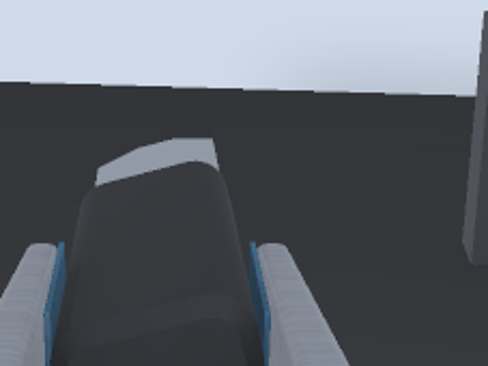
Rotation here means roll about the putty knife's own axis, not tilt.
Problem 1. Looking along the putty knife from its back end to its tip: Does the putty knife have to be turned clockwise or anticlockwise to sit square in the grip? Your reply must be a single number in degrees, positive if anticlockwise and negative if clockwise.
-15
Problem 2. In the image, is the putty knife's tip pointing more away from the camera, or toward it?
Away
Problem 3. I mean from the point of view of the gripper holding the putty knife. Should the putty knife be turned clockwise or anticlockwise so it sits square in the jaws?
Clockwise
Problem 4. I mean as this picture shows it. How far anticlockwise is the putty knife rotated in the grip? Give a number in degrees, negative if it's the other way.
+15
